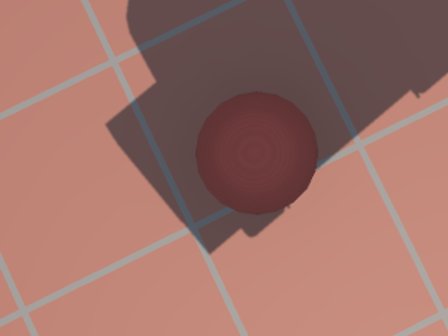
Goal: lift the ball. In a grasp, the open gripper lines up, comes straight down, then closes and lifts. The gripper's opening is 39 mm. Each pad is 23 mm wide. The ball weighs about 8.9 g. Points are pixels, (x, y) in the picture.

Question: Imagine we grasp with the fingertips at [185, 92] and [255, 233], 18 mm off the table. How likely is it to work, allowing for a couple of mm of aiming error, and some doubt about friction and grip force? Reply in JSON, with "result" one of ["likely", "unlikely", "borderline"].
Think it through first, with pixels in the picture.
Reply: Way in: clear.
The fingers overlap it by 12 mm from their tips.
Width at the pads: 29 mm
Once gripped, the pads press on it about 10° from head-on.
Weight: about 8.9 g
Center of mass: [257, 152], 6 mm horizontally from the middle of where it's gripped
The pads can hold that.
Answer: {"result": "likely"}
